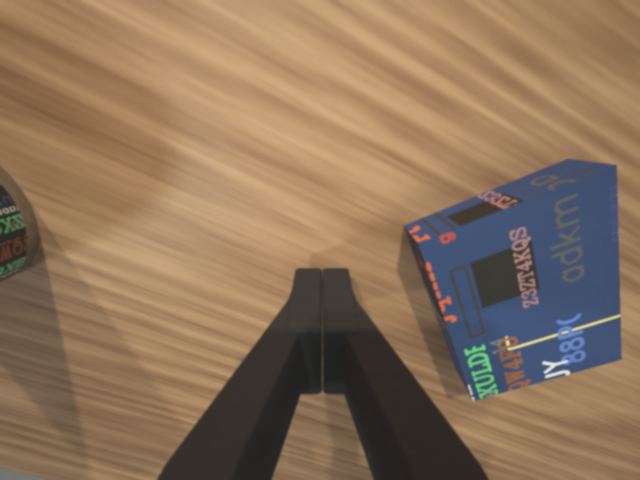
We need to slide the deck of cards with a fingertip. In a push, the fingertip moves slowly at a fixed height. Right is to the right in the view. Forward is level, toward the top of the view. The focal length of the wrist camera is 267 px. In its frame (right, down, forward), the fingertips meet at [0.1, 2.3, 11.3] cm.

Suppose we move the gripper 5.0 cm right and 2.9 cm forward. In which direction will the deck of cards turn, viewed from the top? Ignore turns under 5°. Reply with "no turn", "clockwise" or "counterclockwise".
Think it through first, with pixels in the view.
The push goes from [322, 294] to [455, 229].
In the view, it goes mostly right.
The center of mass is at [514, 293].
The push's line passes above the center of mass.
Pushing right, above the center of mass, turns it clockwise.
Answer: clockwise

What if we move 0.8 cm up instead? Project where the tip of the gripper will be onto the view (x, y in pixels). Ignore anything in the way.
[322, 305]

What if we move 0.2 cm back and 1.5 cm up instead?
[322, 322]

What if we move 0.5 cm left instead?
[309, 294]
